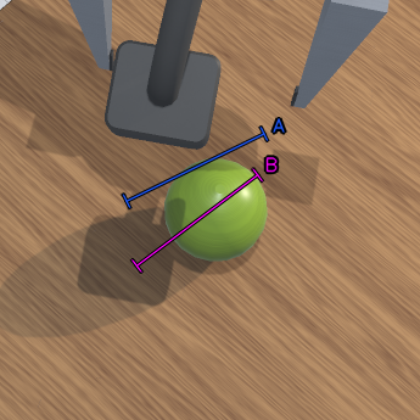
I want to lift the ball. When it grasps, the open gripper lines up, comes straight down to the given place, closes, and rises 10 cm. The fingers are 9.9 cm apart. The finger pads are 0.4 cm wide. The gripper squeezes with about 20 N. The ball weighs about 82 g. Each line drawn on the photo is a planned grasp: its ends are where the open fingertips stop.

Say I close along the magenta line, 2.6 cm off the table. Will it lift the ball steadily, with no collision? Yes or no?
Yes
